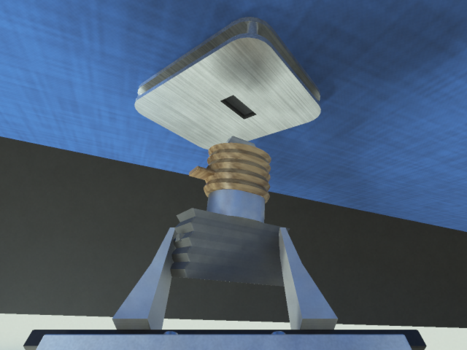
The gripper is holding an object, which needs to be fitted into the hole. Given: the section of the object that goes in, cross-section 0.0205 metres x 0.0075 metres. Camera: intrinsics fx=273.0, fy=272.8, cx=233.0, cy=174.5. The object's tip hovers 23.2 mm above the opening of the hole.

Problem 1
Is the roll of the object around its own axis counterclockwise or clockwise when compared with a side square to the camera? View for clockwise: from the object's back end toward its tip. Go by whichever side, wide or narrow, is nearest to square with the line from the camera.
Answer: Clockwise
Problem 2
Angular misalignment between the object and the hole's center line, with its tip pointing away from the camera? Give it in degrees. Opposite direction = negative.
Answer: 0.3
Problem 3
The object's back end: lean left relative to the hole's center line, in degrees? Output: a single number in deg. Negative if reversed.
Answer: 0.3
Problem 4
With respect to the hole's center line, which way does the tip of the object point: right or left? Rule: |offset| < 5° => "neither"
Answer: neither
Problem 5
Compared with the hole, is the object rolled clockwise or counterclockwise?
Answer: Counterclockwise
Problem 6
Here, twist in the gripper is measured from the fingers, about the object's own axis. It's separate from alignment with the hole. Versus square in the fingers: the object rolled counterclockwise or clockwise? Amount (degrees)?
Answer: Clockwise, 30.2°
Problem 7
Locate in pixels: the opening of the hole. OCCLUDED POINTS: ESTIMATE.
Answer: (239, 108)
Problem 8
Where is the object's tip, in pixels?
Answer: (241, 141)
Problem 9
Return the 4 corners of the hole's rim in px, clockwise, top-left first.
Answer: (222, 101), (233, 96), (254, 114), (244, 118)
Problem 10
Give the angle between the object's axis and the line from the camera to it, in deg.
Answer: 61.5°
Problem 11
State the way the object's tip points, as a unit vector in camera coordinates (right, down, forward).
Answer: [0.08, -0.93, 0.36]
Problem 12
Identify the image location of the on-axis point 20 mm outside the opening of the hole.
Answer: (236, 137)
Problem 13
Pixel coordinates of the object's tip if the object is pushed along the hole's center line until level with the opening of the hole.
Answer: (243, 107)
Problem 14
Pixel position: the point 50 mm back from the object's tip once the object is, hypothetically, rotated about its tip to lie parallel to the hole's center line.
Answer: (234, 229)
